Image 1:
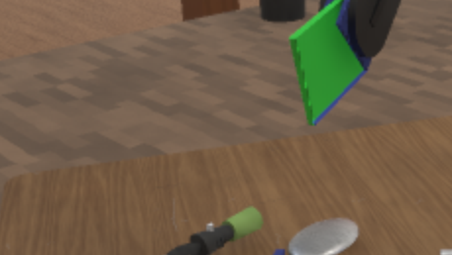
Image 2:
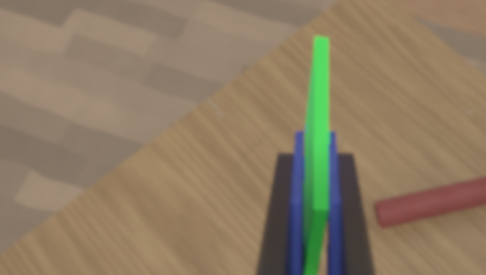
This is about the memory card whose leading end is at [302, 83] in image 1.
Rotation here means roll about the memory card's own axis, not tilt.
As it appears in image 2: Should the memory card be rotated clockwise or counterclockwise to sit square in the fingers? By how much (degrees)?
4.5° counterclockwise

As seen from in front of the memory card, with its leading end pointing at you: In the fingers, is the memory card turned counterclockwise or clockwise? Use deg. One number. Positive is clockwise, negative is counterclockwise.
-4.5
